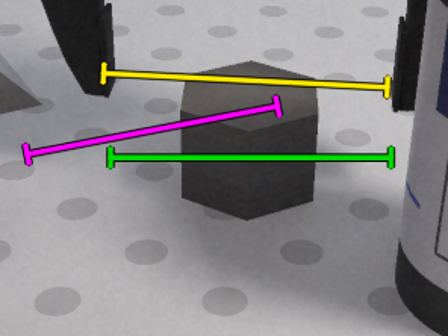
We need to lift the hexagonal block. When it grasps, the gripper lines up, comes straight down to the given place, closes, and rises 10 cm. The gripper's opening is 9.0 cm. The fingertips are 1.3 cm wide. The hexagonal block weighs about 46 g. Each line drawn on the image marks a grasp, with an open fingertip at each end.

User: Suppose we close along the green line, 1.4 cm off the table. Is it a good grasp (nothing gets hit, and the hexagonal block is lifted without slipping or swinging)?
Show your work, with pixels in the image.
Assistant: Open fingertips: [110, 157] and [391, 157]
Way in: clear.
The fingers overlap it by 1.8 cm from their tips.
Width at the pads: 4.2 cm
Once gripped, the pads press on it head-on.
Weight: about 46 g
Center of mass: [249, 137], 1.0 cm horizontally from the middle of where it's gripped
The pads can hold that.
Answer: Yes
